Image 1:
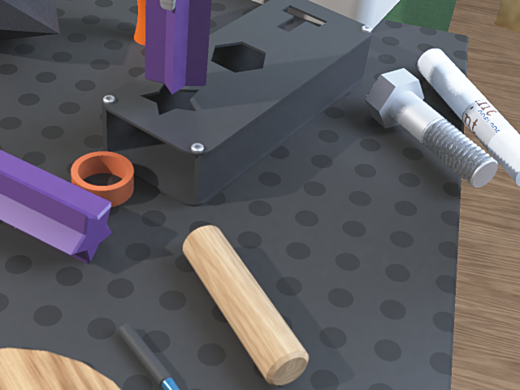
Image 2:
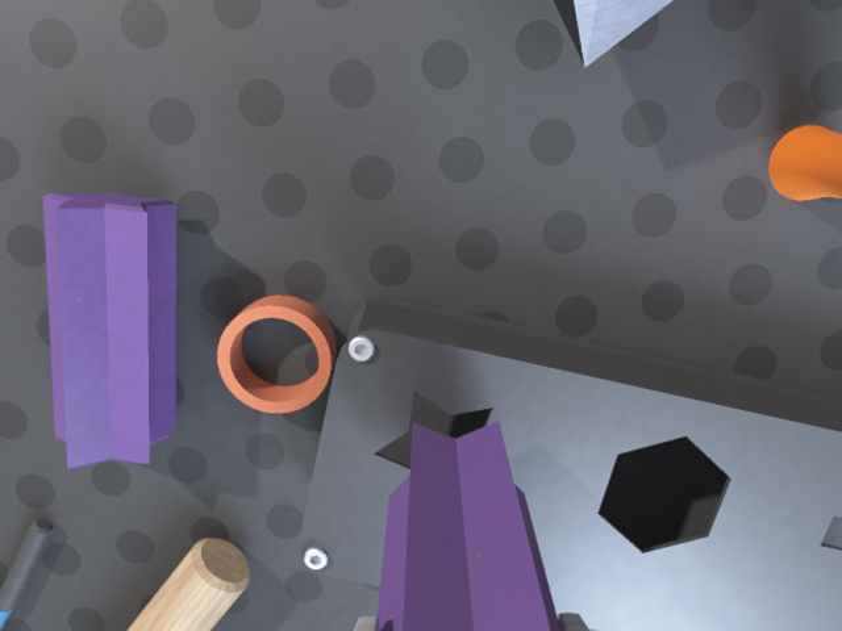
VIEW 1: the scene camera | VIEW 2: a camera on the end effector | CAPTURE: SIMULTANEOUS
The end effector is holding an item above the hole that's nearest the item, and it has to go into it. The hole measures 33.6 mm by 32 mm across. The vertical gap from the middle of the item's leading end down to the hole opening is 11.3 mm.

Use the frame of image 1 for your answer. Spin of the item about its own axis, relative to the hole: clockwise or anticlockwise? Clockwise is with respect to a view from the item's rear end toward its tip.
anticlockwise
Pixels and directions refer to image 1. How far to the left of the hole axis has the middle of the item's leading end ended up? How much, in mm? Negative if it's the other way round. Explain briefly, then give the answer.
Tip at x=176, y=78, hole at x=172, y=98
Gap along the axis ≈ 11.3 mm
Pushed straight in, it lands at x=176, y=95
Its miss has a component of 3.9 px to the right
Scale that way ≈ 1.83 px/mm
Offset = 3.9 / 1.83 = 2.1 mm
Answer: -2.1
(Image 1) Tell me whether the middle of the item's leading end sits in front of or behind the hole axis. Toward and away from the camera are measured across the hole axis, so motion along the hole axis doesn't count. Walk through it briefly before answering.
Image 1: tip at x=176, y=78, hole at x=172, y=98
Image 2: tip at x=456, y=472, hole at x=440, y=448
Let g be the gap along the axis, d the offset away from image 1's camera, and s the offset to the right in image 1
s ≈ 2.2 mm
In image 1 it looks 10.9 mm out along the axis: 0.82 g + 0.57 d = 10.9
In image 2 it looks 3.5 mm across the axis (right is positive): 0.92 d + 0.4 s = 3.5
Solving: g = 11.3 mm, d = 2.8 mm
Answer: behind
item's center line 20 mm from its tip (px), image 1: x=178, y=46
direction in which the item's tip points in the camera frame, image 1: [-0.10, 0.75, 0.65]
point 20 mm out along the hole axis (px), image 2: x=442, y=488
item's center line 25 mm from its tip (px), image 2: x=461, y=532
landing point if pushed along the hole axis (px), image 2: x=454, y=451
